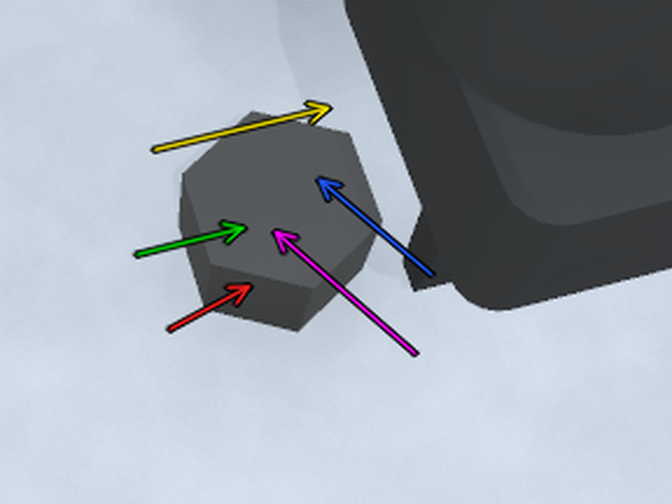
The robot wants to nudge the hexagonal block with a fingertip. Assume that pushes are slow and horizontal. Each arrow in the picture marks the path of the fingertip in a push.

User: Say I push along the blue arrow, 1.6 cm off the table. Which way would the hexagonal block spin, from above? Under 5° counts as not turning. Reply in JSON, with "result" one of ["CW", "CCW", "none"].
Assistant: {"result": "CCW"}
